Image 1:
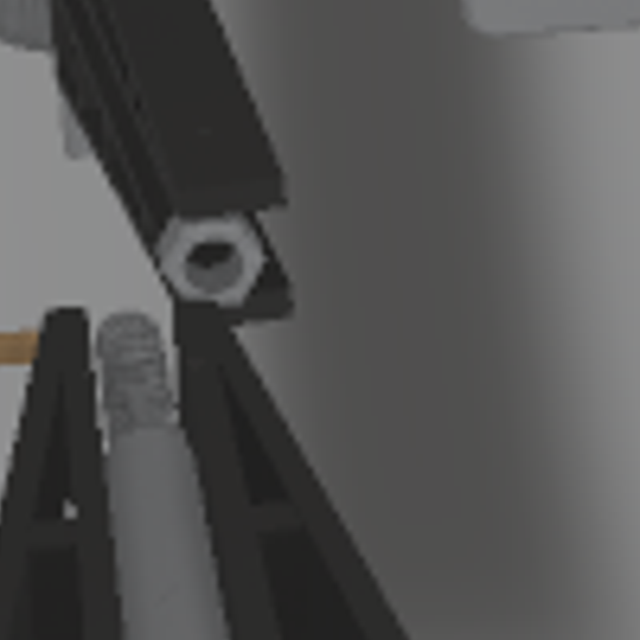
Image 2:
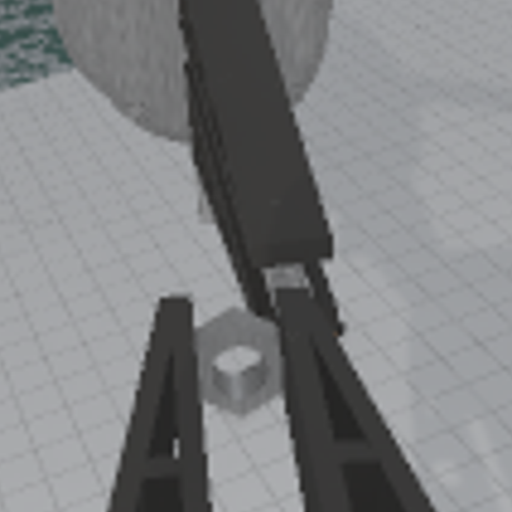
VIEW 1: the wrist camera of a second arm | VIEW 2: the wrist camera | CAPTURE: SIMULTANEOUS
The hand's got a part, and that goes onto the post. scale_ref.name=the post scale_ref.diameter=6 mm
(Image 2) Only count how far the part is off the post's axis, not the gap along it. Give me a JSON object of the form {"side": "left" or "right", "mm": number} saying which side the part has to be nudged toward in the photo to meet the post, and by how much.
{"side": "right", "mm": 8.7}
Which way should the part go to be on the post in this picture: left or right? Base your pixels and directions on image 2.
right
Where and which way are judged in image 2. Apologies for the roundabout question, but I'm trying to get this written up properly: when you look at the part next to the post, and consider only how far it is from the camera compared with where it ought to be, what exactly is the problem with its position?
It's too close to the camera
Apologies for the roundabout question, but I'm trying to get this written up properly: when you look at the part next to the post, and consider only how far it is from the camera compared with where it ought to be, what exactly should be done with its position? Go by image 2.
Move it farther from the camera
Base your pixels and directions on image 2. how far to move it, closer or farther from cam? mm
farther, 12.7 mm
